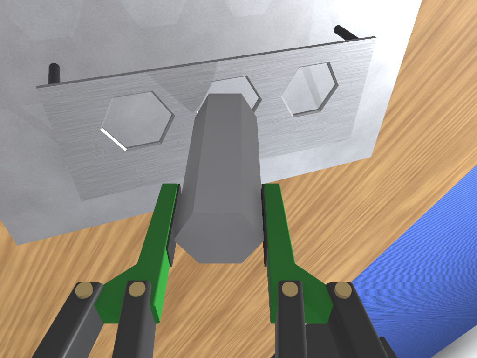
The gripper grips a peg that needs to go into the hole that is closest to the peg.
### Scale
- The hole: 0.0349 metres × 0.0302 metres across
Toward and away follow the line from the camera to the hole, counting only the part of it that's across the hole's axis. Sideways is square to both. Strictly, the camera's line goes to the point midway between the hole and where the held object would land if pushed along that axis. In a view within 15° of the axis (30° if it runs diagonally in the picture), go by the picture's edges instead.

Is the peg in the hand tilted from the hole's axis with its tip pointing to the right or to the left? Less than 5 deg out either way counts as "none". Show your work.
Tip at (225, 117)
50 mm back along its center line: (222, 183)
If it were straight, that would be at (263, 180)
The difference has a component of 36.3 px to the left
At about 2.41 px/mm, that's 36.3 / 2.41 = 15.1 mm
Its rear end leans asin(15.1 / 50) = 18° that way, so its tip points to the right
So: right
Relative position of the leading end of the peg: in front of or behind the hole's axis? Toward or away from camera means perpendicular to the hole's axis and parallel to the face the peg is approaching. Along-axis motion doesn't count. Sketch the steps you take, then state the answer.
Tip at (225, 117), hole at (230, 105)
Gap along the axis ≈ 10.3 mm
Pushed straight in, it lands at (219, 107)
Its miss has a component of 4.1 px toward the viewer
Scale that way ≈ 1.54 px/mm
Offset = 4.1 / 1.54 = 2.7 mm
So: in front
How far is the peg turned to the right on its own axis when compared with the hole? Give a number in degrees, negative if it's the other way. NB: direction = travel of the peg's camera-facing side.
-1
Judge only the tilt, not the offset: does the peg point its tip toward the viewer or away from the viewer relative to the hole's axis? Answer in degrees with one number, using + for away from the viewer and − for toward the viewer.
+10
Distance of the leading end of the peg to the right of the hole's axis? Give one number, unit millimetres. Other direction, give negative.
-5.1
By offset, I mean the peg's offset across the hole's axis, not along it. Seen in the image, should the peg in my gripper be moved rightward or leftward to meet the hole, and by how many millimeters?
Rightward, 5.1 mm
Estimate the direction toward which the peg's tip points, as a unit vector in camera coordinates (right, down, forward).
[0.00, -0.66, 0.75]
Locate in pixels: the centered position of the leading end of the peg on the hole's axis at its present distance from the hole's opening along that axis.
(236, 115)
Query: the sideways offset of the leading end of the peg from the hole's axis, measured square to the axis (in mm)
5.8 mm
